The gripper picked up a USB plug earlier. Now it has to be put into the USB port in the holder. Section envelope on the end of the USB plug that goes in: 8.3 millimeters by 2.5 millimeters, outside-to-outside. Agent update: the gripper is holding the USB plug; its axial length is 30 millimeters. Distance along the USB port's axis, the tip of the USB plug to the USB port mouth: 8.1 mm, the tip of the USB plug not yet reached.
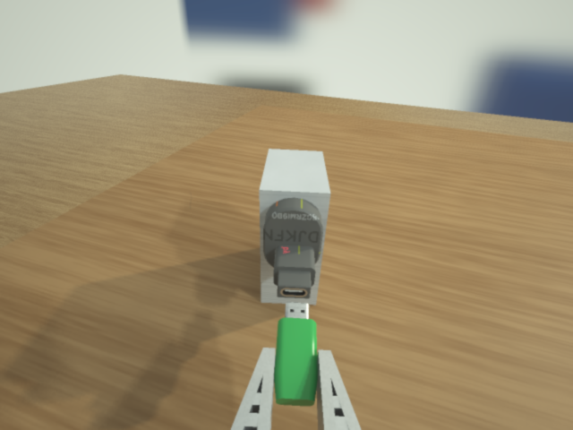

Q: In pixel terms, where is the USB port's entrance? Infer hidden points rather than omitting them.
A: (293, 292)
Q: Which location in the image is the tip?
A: (297, 304)
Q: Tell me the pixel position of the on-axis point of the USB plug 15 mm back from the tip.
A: (296, 347)
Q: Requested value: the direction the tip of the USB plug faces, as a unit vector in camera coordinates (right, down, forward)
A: [0.03, -0.68, 0.73]
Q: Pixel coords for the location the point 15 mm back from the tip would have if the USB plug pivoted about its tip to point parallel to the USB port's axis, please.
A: (297, 343)
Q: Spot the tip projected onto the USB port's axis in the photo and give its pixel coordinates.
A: (293, 310)
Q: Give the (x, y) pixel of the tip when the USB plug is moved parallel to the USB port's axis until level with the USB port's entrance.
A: (297, 286)
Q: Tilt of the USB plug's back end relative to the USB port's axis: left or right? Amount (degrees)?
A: 1 degree left
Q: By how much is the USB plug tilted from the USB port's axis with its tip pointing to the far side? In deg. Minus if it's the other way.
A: -11
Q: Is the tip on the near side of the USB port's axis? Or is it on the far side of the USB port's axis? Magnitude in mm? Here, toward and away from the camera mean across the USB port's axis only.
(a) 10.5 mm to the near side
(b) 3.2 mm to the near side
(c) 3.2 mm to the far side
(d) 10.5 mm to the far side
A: b
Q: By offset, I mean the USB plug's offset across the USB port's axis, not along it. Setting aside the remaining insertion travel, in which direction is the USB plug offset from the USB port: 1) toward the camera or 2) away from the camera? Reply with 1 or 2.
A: 1
